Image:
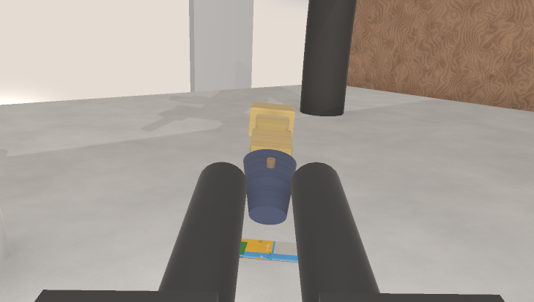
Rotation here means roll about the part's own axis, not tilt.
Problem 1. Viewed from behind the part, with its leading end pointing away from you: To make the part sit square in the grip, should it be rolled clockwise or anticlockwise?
Anticlockwise
